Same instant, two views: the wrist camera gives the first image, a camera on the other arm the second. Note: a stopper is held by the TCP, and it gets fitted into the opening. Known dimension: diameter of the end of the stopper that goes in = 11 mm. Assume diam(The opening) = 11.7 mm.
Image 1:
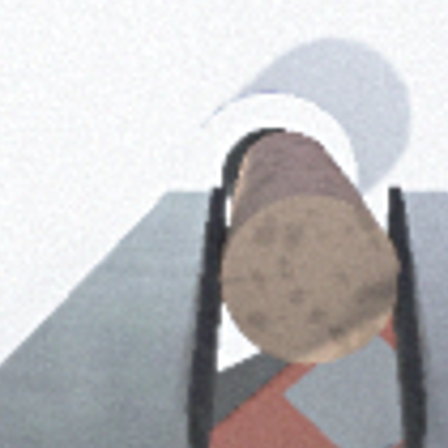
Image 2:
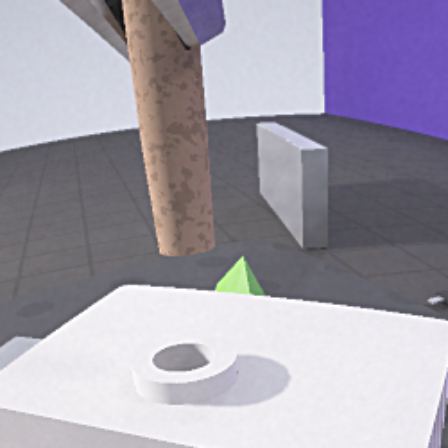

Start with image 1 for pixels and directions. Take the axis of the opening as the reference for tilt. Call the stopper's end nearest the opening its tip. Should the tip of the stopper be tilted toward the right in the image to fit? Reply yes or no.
no

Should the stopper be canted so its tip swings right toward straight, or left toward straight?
Left

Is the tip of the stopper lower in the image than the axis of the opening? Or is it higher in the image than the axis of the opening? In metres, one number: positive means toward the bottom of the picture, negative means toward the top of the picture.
-0.0030
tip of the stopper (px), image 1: (287, 176)
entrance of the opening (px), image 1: (272, 176)
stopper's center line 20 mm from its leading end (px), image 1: (295, 212)
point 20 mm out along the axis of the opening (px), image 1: (286, 205)
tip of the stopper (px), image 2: (187, 248)
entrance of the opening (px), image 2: (183, 356)
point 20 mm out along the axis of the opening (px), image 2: (172, 253)
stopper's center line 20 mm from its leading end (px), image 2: (173, 134)
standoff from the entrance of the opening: 0.0202 m
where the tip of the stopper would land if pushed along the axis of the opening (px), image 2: (197, 351)
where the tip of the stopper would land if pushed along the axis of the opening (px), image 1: (273, 150)

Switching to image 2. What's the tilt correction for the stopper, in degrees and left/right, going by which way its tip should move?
2° left

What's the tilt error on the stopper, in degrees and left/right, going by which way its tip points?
2° right

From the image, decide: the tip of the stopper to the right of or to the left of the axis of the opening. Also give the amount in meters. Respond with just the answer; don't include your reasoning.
0.0026 m right

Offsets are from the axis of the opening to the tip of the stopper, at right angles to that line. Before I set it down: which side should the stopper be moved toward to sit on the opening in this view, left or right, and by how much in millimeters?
Left, 2.6 millimeters
